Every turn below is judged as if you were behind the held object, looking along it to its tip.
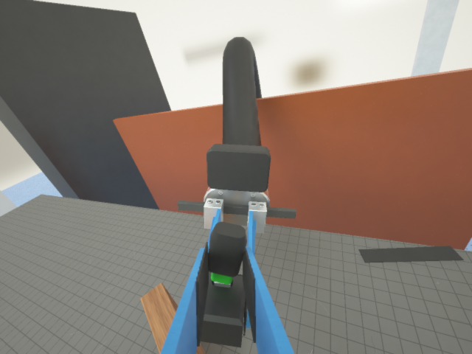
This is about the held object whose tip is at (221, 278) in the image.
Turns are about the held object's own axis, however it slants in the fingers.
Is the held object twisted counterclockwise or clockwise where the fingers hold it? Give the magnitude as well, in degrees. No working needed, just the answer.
Clockwise, 12 deg
